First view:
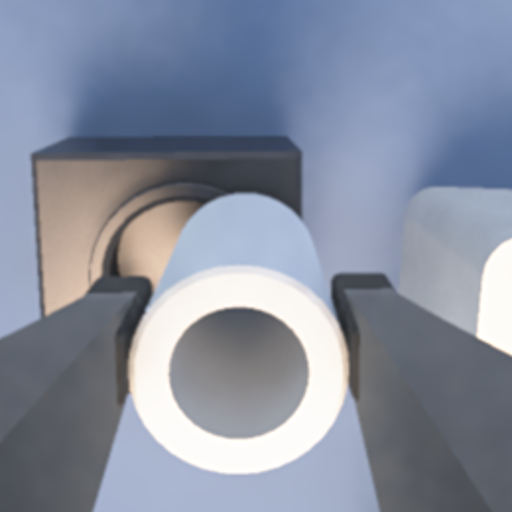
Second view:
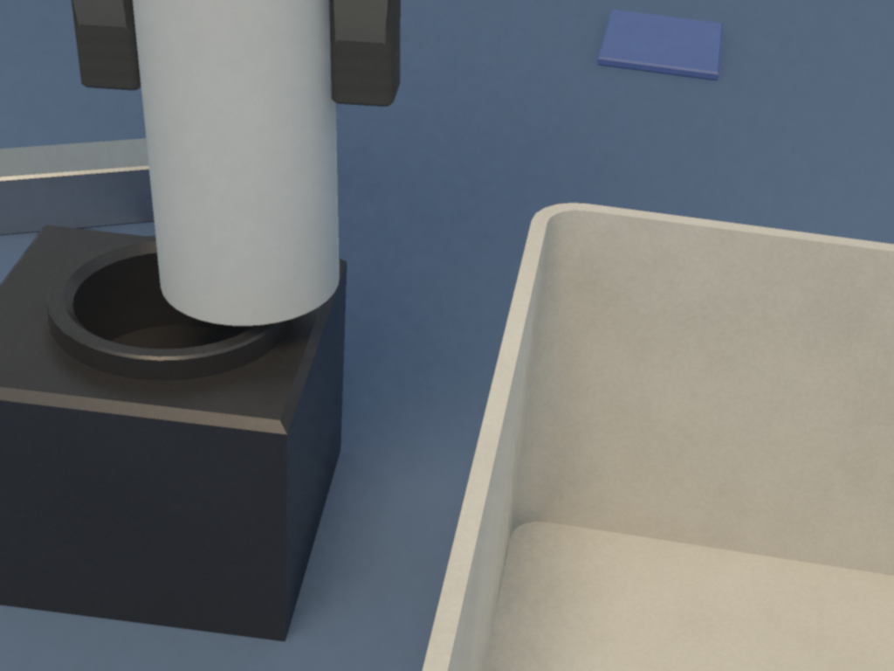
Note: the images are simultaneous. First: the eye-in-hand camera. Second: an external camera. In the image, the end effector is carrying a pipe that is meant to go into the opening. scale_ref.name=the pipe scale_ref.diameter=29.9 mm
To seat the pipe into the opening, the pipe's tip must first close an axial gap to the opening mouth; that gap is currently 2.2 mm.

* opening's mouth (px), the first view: x=185, y=277
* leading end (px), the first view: x=245, y=263
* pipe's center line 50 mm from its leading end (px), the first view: x=240, y=345
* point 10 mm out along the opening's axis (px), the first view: x=183, y=290
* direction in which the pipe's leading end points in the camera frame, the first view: [-0.04, -0.19, 0.98]
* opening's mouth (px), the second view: x=171, y=291
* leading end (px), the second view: x=250, y=278
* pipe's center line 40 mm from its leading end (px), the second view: x=237, y=53
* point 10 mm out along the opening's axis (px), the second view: x=169, y=239
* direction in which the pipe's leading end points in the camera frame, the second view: [-0.02, 0.84, 0.54]
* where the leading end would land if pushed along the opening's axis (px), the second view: x=250, y=289
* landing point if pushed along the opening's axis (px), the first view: x=244, y=260
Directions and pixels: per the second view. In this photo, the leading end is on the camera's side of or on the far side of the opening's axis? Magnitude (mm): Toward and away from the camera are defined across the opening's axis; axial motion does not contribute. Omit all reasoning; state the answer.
0 mm
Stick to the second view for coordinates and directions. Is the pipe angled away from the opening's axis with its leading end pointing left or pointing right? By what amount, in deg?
right, 2 degrees
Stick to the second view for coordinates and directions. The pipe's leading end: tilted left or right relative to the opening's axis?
right
